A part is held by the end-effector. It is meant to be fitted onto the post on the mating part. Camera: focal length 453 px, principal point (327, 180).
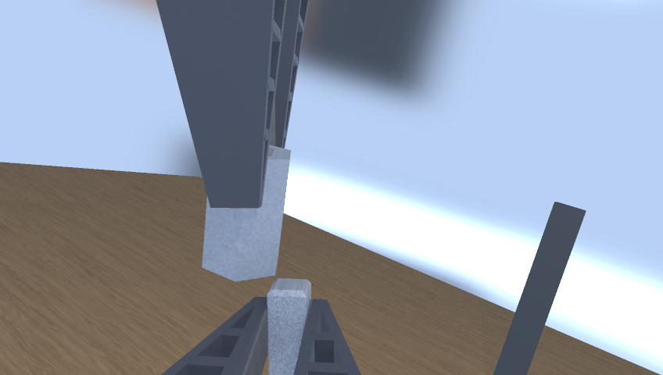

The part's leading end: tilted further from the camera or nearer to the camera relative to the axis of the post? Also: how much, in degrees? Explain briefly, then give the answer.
Leading end at (241, 262)
20 mm back along its center line: (247, 209)
If it were straight, that would be at (240, 207)
The difference has a component of 1.7 px nearer to the camera
At about 0.63 px/mm, that's 1.7 / 0.63 = 2.7 mm
Its tail end leans asin(2.7 / 20) = 8° that way, so its leading end points further from the camera
Answer: further, 8°
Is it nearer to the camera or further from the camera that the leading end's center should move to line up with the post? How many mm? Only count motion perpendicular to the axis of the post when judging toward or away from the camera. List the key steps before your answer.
Leading end at (241, 262), post at (289, 284)
Gap along the axis ≈ 2.5 mm
Pushed straight on, it lands at (241, 269)
Its miss has a component of 16.6 px further from the camera
Scale that way ≈ 1.06 px/mm
Offset = 16.6 / 1.06 = 15.7 mm
Answer: nearer, 15.7 mm
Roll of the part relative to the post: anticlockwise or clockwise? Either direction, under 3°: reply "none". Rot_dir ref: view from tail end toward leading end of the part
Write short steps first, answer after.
Across its leading end, its midline runs from (206, 258) to (276, 266)
Matched to the post, that would run from (207, 256) to (275, 268)
So it's rolled about 8° anticlockwise
Answer: anticlockwise
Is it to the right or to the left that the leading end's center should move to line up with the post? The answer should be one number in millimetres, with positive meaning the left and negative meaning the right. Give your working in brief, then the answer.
Leading end at (241, 262), post at (289, 284)
Gap along the axis ≈ 2.5 mm
Pushed straight on, it lands at (241, 269)
Its miss has a component of 47.7 px to the left
Scale that way ≈ 2.98 px/mm
Offset = 47.7 / 2.98 = 16.0 mm
Answer: -16.0
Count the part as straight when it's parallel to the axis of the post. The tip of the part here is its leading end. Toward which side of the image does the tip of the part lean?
Left
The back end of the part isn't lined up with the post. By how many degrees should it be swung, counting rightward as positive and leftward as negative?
-7°
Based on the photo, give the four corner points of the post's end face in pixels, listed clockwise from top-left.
(277, 277), (308, 278), (303, 291), (270, 289)
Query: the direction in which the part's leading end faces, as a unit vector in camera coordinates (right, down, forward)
[-0.14, 0.96, 0.26]
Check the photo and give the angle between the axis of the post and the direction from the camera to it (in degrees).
68°
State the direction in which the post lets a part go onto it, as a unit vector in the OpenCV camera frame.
[-0.01, 0.99, 0.15]
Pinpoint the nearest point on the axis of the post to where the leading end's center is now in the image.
(289, 276)
